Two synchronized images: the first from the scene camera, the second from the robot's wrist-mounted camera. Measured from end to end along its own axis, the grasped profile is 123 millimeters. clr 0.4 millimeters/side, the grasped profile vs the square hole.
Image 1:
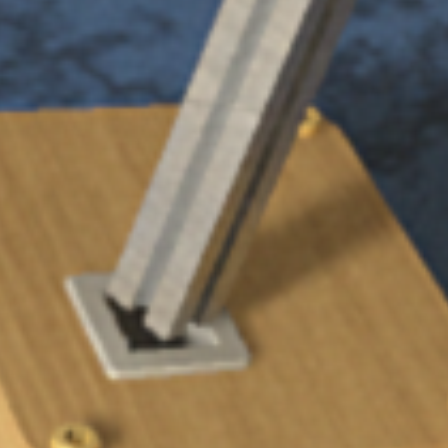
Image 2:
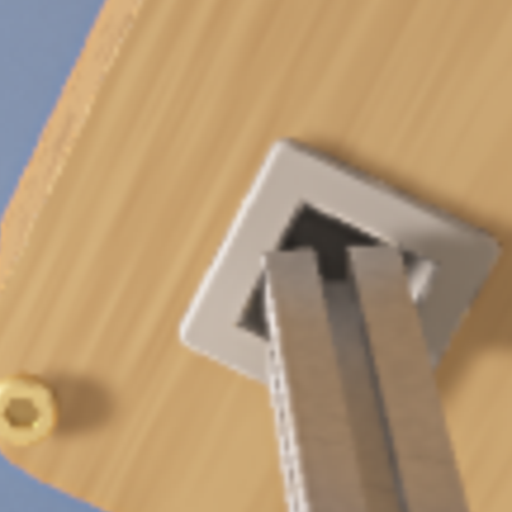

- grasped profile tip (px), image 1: [162, 306]
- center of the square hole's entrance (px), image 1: [159, 317]
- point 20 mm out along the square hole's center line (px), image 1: [189, 186]
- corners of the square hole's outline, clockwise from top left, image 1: [104, 292], [185, 286], [214, 342], [132, 349]
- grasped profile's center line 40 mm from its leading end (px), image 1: [278, 29]
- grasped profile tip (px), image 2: [332, 308]
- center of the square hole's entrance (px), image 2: [337, 295]
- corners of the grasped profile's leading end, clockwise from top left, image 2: [263, 252], [398, 243], [400, 363], [268, 371]
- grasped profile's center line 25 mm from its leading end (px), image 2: [367, 475]
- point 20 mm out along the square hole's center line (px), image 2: [318, 407]
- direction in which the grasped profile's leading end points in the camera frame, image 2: [-0.07, -0.45, 0.89]
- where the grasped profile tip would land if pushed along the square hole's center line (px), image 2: [334, 298]
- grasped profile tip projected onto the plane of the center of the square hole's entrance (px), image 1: [159, 319]

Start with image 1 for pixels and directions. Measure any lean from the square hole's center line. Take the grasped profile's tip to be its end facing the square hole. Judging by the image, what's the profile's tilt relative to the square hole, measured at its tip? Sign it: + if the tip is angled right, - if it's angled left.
-8°

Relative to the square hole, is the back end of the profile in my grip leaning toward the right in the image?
Yes

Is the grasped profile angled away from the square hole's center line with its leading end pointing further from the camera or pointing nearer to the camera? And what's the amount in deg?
nearer, 5 degrees

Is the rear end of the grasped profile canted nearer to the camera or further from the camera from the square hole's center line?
further

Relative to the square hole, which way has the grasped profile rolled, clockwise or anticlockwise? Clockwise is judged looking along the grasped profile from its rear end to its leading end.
anticlockwise

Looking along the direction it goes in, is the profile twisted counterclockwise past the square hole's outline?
Yes.

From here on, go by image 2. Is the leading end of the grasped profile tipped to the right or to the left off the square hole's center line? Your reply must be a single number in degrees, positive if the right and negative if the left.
-10
